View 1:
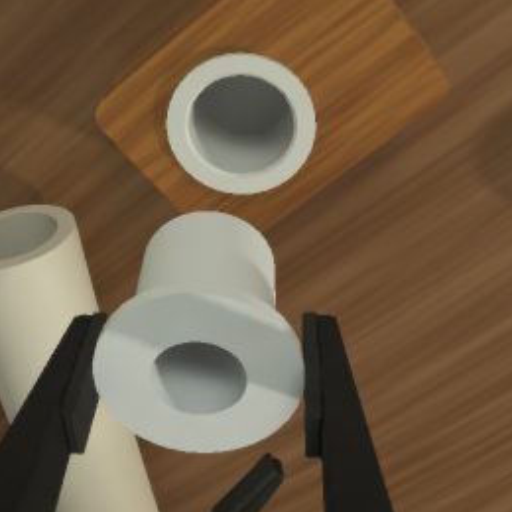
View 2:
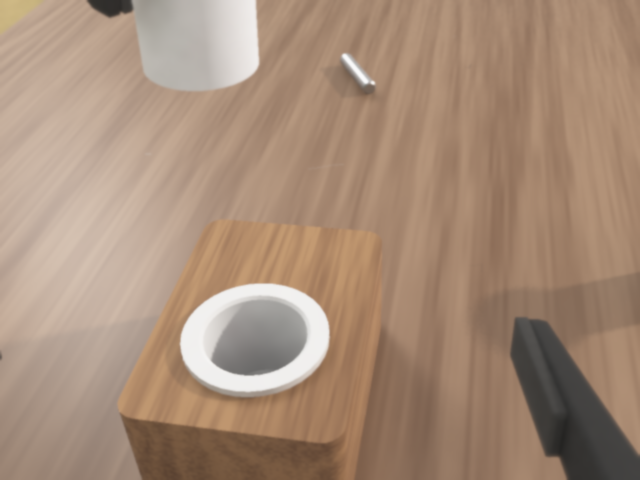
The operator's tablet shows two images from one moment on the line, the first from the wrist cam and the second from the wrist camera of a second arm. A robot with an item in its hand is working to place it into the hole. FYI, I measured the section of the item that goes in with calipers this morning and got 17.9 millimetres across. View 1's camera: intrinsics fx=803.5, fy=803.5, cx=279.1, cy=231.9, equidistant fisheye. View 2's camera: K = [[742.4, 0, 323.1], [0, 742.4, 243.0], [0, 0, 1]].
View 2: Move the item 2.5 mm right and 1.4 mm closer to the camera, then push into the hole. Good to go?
Not yet. Swing the item's back end 2 deg left, pivoting on its leading end. Then make that move, and guide it straight in.

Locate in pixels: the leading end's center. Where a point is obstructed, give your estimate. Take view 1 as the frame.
(208, 268)

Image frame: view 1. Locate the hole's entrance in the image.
(240, 126)

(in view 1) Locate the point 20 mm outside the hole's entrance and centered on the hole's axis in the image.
(235, 166)

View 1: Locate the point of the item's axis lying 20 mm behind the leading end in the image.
(199, 364)

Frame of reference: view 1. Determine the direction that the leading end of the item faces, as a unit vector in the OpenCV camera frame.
[-0.02, -0.52, 0.86]

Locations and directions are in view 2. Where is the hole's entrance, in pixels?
(255, 333)

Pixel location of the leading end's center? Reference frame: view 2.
(201, 63)

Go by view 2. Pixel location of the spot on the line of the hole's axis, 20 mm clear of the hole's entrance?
(244, 259)

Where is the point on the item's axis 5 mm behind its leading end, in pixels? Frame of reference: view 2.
(198, 33)

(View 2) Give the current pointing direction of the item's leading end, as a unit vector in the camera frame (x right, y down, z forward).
[-0.01, 0.77, 0.64]

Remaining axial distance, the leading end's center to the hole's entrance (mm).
59.5 mm

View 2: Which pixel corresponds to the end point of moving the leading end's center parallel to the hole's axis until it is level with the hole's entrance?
(242, 330)

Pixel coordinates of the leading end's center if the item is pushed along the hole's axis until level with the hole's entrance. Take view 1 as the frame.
(233, 115)

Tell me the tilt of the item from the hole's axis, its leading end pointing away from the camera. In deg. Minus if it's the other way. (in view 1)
-2

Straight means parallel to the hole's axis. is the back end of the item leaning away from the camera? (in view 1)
yes
